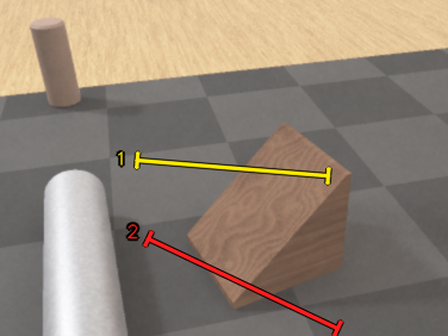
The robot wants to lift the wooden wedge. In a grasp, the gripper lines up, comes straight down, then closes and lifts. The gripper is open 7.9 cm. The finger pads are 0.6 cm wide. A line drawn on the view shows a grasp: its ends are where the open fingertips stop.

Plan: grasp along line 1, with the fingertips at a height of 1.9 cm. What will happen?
A finger catches its edge, and pushes it aside.
